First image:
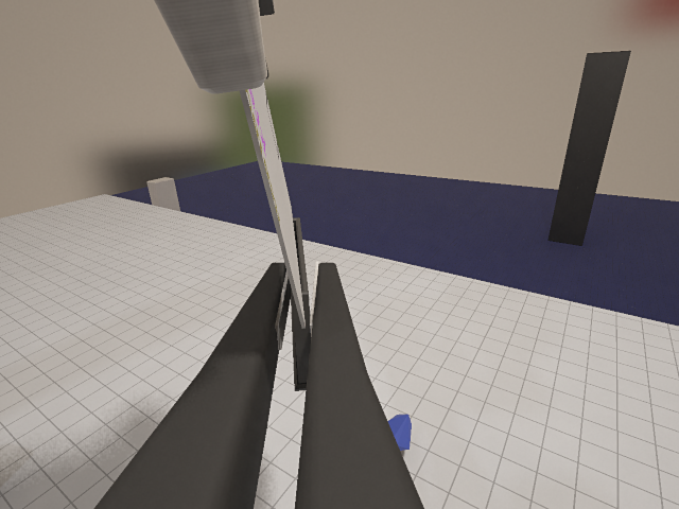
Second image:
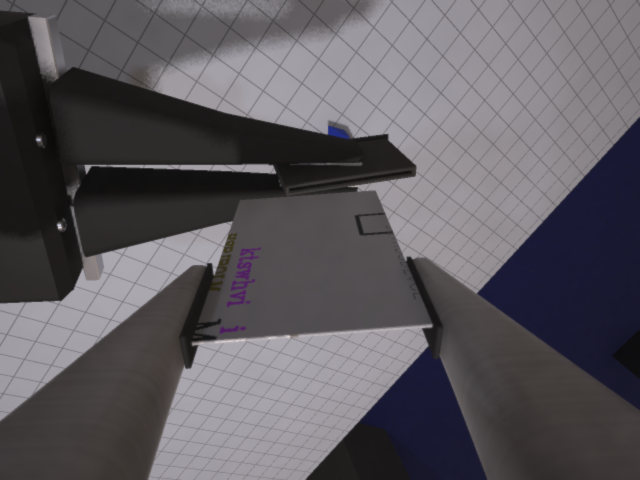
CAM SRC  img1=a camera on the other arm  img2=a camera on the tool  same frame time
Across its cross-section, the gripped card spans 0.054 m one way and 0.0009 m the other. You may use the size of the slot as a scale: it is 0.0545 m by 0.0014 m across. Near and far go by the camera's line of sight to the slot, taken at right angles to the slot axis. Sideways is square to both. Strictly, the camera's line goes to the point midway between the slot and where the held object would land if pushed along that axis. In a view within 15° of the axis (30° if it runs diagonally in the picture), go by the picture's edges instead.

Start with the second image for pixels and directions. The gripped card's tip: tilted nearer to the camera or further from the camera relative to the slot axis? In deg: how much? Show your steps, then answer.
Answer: Tip at [307, 196]
50 mm back along its center line: [309, 257]
If it were straight, that would be at [345, 269]
The difference has a component of 26.5 px nearer to the camera
At about 2.59 px/mm, that's 26.5 / 2.59 = 10.2 mm
Its back end leans asin(10.2 / 50) = 12° that way, so its tip points further from the camera
Final answer: Further, 12 degrees
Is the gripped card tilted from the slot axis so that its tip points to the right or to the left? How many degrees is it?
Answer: Right, 8 degrees
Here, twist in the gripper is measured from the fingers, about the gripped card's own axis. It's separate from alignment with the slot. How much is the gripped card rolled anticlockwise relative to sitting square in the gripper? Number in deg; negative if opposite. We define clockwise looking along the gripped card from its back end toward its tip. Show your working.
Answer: Across its tip, its midline runs from [243, 200] to [371, 191]
Square in the fingers, that would run from [243, 197] to [371, 194]
So it's rolled about 3° anticlockwise
Final answer: +3
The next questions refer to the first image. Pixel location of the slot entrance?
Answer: [296, 248]
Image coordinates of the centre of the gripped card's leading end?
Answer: [295, 257]
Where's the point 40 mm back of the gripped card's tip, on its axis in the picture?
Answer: [265, 126]
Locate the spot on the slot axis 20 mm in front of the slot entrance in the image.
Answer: [292, 194]
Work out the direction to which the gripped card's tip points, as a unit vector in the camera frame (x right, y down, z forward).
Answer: [0.10, 0.75, 0.65]
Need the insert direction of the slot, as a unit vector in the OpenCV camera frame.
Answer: [0.01, 0.88, 0.47]
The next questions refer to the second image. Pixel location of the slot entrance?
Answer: [353, 181]
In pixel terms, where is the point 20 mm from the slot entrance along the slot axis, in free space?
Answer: [369, 202]
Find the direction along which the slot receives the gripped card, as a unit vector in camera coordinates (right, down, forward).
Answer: [-0.26, -0.52, 0.81]
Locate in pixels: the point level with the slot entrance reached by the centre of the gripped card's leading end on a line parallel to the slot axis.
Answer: [303, 187]
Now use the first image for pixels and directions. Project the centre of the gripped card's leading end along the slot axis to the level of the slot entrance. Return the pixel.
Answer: [297, 280]
